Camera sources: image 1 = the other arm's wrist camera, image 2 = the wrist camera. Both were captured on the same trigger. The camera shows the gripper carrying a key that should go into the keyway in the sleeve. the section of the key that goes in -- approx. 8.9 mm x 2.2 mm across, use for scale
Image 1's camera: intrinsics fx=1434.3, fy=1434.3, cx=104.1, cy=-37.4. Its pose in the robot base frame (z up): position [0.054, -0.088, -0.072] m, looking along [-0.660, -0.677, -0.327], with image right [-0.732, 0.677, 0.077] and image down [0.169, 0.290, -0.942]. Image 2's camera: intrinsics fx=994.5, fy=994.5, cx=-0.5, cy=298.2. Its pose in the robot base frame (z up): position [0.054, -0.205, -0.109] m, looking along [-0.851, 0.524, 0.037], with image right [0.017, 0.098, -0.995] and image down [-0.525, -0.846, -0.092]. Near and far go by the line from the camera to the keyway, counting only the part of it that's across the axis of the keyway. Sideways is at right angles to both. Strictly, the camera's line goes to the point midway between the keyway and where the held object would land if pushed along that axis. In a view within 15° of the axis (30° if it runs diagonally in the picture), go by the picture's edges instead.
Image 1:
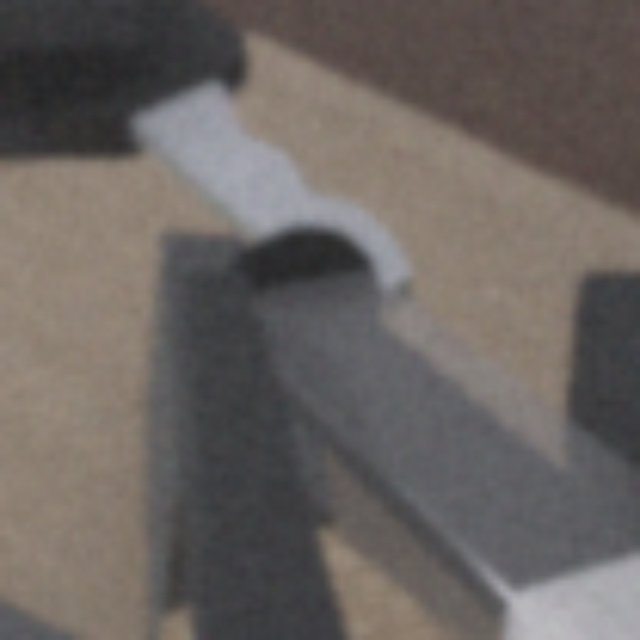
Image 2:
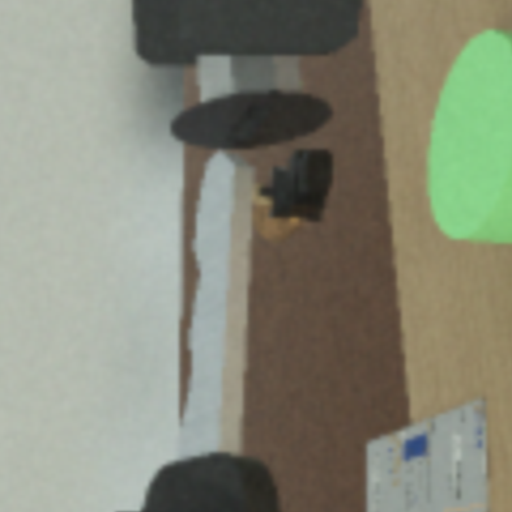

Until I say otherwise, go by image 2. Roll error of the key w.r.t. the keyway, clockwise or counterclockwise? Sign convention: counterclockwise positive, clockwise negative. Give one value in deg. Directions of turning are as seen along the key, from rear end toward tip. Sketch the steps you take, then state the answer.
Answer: Across its tip, its midline runs from [214, 155] to [233, 160]
Matched to the keyway, that would run from [213, 157] to [234, 159]
So it's rolled about 15° clockwise
Final answer: -15
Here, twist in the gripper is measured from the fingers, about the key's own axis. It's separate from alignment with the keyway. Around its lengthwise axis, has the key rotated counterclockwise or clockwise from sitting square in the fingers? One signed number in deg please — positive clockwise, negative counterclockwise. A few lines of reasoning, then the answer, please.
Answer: Across its tip, its midline runs from [214, 155] to [233, 160]
Square in the fingers, that would run from [213, 157] to [234, 159]
So it's rolled about 15° clockwise
Final answer: 15
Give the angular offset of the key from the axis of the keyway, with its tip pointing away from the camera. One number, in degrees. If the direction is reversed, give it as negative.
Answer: 8
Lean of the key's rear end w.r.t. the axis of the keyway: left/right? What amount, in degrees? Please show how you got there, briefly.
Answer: Tip at [223, 158]
30 mm back along its center line: [206, 445]
If it were straight, that would be at [241, 450]
The difference has a component of 33.3 px left
At about 10.64 px/mm, that's 33.3 / 10.64 = 3.1 mm
Its rear end leans asin(3.1 / 30) = 6° that way, so its tip points right
Final answer: Left, 6 deg
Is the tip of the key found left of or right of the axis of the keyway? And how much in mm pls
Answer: Left, 2.7 mm
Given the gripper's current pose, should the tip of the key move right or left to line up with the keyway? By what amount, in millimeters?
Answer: Right, 2.7 mm
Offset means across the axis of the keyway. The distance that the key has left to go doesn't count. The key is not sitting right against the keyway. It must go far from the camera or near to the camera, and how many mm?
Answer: Near to the camera, by 8.7 mm.
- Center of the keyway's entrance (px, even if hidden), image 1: [291, 325]
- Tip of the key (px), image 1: [398, 295]
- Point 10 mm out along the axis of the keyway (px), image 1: [225, 266]
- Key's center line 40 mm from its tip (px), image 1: [128, 71]
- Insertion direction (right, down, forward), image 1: [0.38, 0.22, -0.90]
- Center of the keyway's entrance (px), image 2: [249, 122]
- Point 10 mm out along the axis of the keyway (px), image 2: [256, 224]
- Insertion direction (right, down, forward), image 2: [-0.02, -0.98, 0.20]
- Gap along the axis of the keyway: 0.4 mm
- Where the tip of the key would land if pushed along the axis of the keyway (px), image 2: [223, 154]
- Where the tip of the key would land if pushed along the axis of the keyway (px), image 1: [401, 297]
